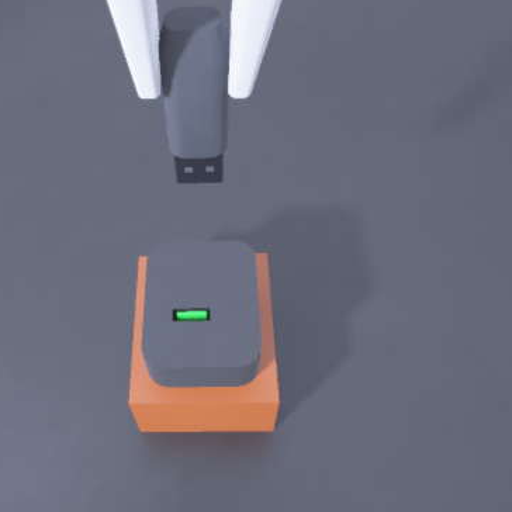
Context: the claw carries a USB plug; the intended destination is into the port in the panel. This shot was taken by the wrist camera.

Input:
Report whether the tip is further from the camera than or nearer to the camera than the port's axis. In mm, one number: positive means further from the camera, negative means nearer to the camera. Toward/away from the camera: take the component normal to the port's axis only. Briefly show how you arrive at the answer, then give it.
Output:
Tip at [199, 176], port at [191, 314]
Gap along the axis ≈ 49.4 mm
Pushed straight in, it lands at [206, 279]
Its miss has a component of 33.6 px further from the camera
Scale that way ≈ 2.57 px/mm
Offset = 33.6 / 2.57 = 13.1 mm
Final answer: 13.1
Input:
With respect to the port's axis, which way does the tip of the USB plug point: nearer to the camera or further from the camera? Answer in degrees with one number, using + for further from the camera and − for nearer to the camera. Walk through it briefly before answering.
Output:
Tip at [199, 176]
30 mm back along its center line: [195, 87]
If it were straight, that would be at [193, 79]
The difference has a component of 7.0 px nearer to the camera
At about 2.98 px/mm, that's 7.0 / 2.98 = 2.3 mm
Its tail end leans asin(2.3 / 30) = 4° that way, so its tip points further from the camera
Final answer: 4
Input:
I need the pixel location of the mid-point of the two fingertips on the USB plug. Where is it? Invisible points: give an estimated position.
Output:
[194, 77]
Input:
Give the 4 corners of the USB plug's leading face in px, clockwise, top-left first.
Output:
[177, 170], [222, 169], [222, 183], [177, 184]
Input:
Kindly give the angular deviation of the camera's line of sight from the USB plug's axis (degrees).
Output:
39
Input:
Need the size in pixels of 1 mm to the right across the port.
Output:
3.1
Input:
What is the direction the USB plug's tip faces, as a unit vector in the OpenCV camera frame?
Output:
[0.06, 0.47, 0.88]
